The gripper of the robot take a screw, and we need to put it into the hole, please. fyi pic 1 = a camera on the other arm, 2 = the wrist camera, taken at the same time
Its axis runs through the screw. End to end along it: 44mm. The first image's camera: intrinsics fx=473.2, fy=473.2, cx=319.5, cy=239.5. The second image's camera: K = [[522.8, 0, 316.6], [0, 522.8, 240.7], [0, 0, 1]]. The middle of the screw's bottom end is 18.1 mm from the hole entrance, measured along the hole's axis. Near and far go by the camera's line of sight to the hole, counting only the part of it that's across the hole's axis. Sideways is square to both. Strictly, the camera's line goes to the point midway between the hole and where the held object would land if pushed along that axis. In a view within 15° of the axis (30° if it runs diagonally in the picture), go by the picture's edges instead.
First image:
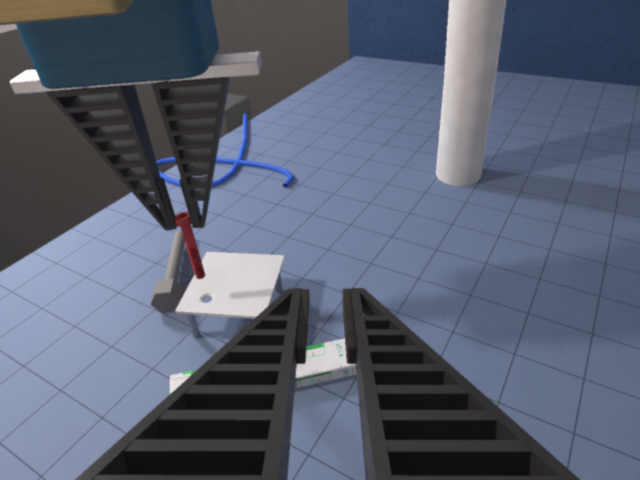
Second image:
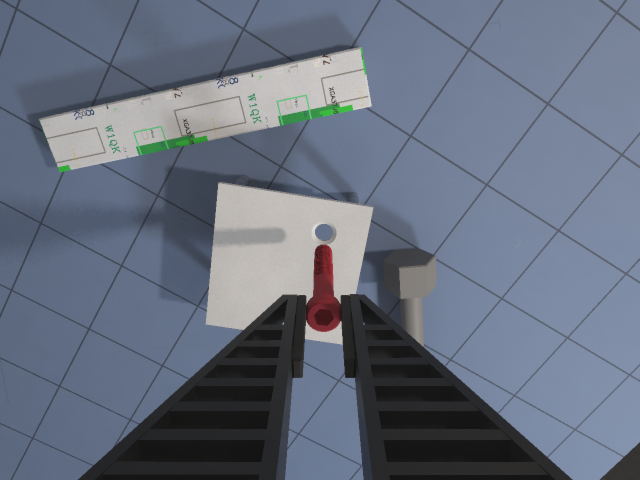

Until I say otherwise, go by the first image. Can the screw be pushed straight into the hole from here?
Yes. It's lined up and straight, so guide it straight in.
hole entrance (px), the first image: (206, 298)
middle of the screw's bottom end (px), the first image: (200, 276)
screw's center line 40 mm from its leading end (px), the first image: (184, 222)
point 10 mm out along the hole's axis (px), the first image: (203, 286)
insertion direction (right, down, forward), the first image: [0.06, 0.80, 0.60]
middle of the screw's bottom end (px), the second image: (323, 252)
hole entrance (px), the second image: (323, 233)
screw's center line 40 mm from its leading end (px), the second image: (323, 309)
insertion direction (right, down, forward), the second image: [0.02, -0.36, 0.93]
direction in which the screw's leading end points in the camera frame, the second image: [0.01, -0.36, 0.93]
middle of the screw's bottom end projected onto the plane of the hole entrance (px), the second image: (323, 233)
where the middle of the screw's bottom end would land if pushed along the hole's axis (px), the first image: (206, 298)
